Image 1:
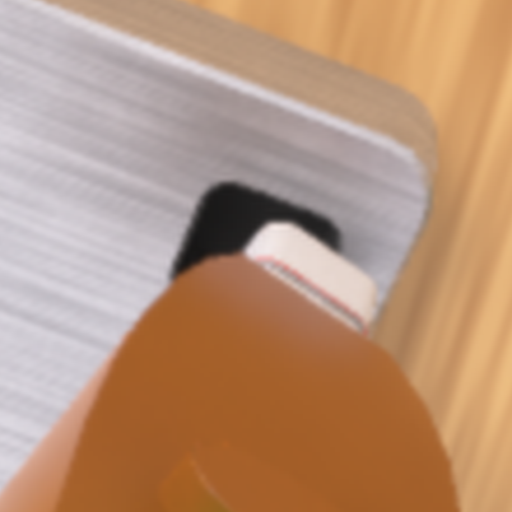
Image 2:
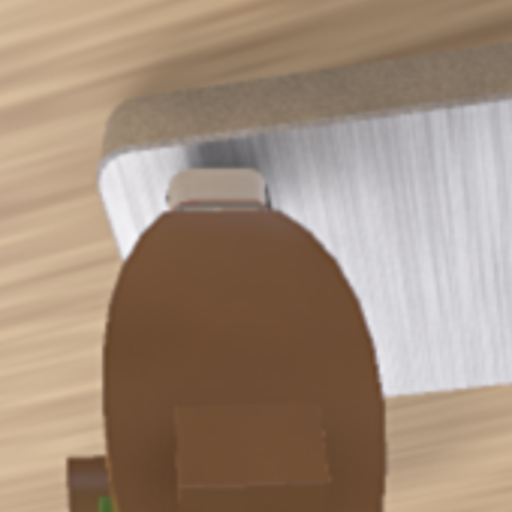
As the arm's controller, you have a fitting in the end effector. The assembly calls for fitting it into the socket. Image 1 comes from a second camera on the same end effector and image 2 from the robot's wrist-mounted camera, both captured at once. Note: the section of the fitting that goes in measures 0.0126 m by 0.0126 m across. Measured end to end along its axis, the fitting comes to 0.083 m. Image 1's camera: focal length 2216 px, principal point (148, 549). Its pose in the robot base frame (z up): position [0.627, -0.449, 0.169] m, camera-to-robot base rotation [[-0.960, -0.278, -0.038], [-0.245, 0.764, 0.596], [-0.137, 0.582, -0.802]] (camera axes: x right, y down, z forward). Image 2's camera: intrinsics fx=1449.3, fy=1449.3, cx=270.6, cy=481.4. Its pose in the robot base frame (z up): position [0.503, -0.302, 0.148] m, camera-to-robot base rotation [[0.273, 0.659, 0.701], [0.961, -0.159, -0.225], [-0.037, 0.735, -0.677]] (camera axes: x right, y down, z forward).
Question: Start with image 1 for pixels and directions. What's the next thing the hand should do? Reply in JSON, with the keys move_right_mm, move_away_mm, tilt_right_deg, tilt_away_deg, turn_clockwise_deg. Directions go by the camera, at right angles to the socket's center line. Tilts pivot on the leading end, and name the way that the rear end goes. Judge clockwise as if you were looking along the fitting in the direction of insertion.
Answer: {"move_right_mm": -4.3, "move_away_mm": -1.1, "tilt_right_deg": 6, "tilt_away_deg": -5, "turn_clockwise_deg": -13}

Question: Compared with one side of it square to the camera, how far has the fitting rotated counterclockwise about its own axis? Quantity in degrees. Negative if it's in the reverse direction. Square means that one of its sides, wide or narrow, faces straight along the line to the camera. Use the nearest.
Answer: -17
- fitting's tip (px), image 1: (295, 293)
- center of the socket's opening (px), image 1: (254, 261)
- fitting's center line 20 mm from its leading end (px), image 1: (249, 418)
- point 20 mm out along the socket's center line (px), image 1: (232, 372)
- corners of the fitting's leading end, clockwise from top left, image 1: (277, 213), (384, 287), (312, 369), (208, 299)
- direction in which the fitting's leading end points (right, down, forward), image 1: [0.25, -0.62, 0.74]
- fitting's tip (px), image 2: (216, 204)
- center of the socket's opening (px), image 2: (222, 218)
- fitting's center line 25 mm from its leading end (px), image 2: (227, 337)
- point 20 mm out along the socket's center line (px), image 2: (213, 314)
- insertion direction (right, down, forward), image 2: [0.04, -0.74, 0.68]
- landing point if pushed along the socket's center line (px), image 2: (217, 192)
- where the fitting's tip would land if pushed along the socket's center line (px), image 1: (297, 279)
